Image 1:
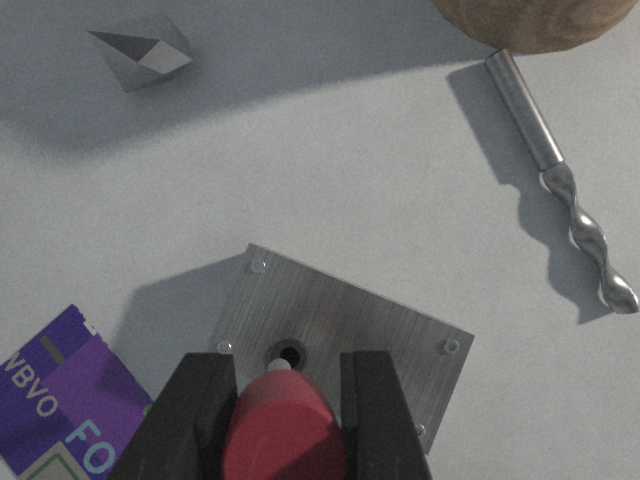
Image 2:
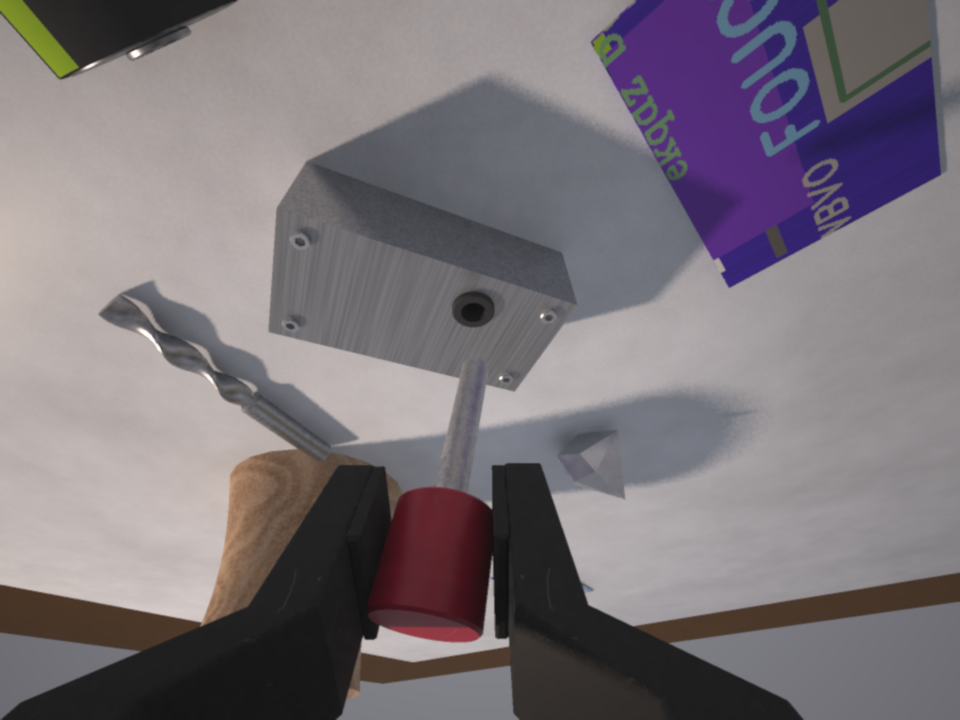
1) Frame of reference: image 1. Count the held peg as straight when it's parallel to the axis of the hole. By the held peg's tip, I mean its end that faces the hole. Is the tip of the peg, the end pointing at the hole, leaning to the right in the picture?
No
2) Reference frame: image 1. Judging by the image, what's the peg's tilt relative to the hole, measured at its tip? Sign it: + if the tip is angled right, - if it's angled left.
-10°
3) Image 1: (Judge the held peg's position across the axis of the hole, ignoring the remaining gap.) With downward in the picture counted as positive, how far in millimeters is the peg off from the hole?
-0.7 mm
